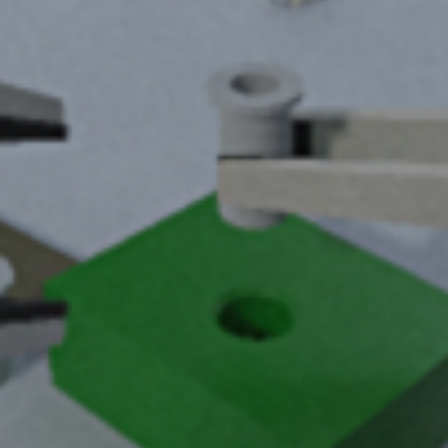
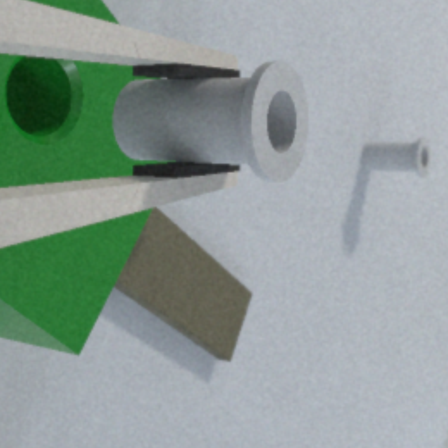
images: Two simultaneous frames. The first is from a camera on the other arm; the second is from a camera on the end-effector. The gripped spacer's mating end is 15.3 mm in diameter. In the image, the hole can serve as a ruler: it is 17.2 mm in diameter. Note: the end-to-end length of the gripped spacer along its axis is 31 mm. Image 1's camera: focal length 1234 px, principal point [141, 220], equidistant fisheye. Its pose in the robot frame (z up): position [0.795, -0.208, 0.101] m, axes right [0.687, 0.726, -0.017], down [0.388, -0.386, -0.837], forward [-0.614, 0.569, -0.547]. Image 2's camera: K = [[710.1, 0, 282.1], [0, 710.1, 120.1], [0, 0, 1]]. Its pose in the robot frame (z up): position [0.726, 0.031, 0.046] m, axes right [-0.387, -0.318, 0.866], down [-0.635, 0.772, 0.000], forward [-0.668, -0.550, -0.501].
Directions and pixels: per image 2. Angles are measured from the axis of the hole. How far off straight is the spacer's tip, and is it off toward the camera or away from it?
2°, toward the camera
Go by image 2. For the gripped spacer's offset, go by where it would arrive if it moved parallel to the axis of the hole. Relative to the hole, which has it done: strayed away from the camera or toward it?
away
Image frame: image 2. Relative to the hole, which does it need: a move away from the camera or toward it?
toward
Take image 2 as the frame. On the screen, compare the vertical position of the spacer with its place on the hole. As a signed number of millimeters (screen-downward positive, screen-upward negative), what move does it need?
-5.2 mm
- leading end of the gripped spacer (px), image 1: [255, 210]
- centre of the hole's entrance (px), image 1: [256, 312]
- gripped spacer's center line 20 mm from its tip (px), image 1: [254, 129]
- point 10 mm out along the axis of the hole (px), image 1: [257, 276]
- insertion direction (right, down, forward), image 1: [0.02, 0.84, 0.55]
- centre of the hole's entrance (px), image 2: [46, 94]
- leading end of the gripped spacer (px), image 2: [140, 119]
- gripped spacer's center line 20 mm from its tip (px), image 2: [228, 121]
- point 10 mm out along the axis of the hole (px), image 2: [81, 93]
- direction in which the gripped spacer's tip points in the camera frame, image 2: [-0.88, -0.01, 0.47]
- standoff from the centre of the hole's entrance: 24.1 mm
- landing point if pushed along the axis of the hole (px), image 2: [51, 119]
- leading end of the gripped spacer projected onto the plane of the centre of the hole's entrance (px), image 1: [251, 298]
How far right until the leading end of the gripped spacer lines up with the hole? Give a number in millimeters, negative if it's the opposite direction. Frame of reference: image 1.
1.2
